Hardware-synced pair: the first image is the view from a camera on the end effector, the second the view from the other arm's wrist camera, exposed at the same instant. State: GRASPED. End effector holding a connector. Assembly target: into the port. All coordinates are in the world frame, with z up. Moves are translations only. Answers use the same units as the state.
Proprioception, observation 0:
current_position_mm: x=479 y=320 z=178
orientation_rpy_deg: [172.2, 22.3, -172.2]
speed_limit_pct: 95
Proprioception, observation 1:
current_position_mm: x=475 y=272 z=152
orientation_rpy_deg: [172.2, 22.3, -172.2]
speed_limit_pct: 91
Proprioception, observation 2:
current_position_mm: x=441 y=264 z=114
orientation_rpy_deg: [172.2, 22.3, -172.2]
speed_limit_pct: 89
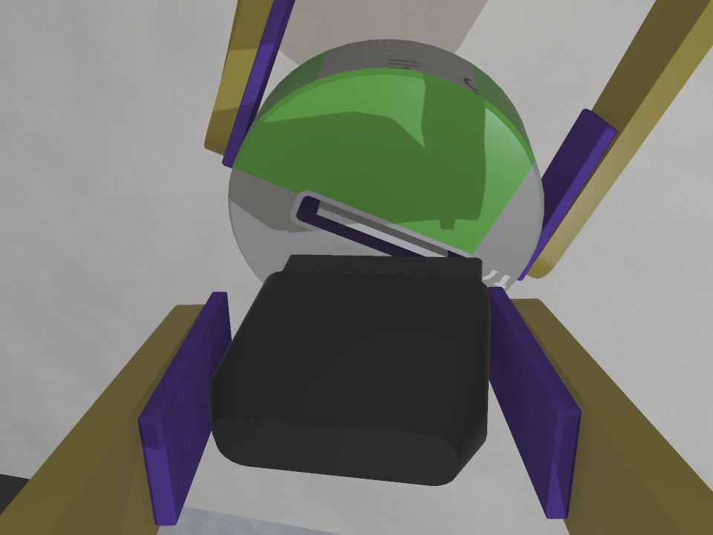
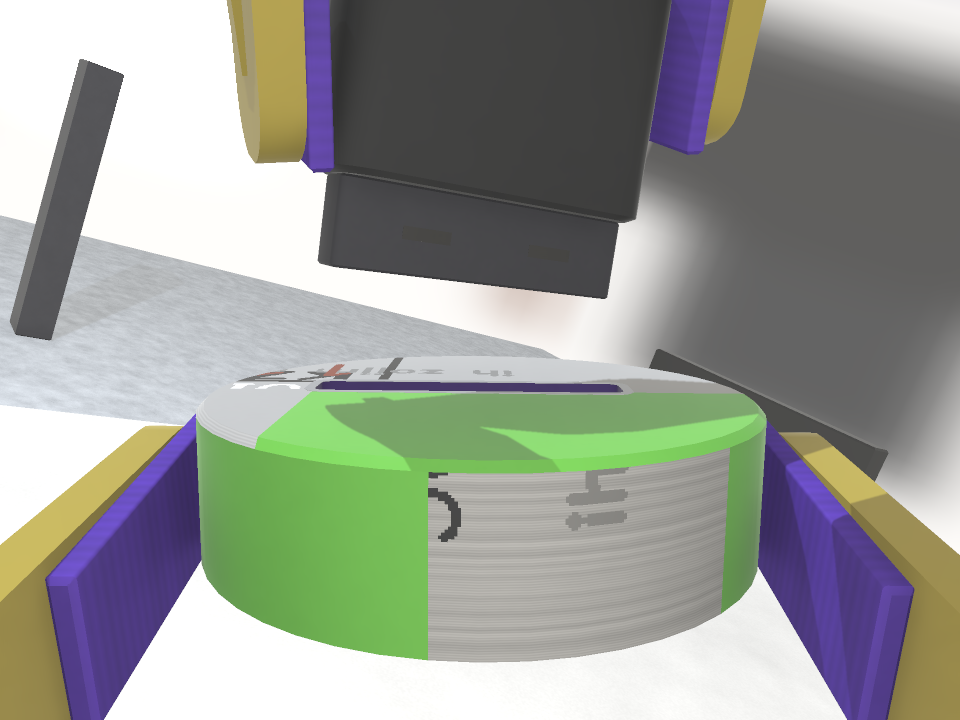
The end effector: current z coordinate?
114 mm
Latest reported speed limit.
89%
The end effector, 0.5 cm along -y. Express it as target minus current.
x=0 y=-5 z=0
